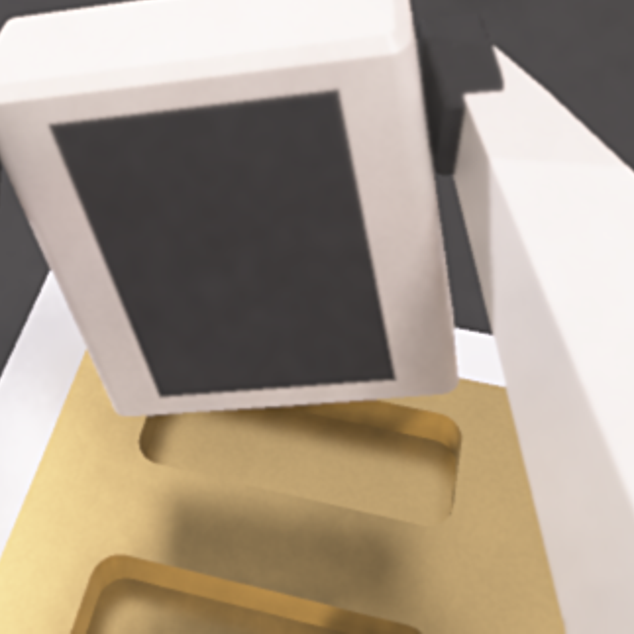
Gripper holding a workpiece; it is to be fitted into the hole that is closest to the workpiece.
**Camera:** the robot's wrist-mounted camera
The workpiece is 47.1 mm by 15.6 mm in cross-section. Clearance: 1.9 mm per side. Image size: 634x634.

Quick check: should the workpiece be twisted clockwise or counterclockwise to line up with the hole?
clockwise

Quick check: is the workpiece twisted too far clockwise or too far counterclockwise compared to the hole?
counterclockwise

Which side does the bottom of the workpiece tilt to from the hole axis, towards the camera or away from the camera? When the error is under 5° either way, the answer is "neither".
towards

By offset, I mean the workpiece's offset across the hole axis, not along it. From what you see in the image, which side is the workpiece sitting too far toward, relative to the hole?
The left

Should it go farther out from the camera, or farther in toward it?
Farther out from the camera, 5.3 mm.

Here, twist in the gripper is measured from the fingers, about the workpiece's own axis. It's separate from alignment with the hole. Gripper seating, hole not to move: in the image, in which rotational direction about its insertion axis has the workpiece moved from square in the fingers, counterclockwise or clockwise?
Clockwise

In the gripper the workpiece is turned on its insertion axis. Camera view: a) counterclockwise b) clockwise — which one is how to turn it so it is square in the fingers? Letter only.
a

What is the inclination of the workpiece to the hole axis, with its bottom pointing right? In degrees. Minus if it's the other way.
11

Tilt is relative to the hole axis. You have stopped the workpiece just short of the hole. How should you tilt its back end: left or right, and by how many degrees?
Right, 11°

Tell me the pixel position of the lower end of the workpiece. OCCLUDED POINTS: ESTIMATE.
(285, 365)

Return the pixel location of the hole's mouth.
(300, 438)

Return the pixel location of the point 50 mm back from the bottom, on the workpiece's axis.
(203, 80)

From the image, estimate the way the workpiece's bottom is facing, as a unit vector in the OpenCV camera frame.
[0.20, 0.77, 0.60]

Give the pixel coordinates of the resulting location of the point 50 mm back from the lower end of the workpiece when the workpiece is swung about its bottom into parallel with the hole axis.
(285, 112)

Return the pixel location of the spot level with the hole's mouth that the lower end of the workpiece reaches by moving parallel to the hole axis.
(285, 468)
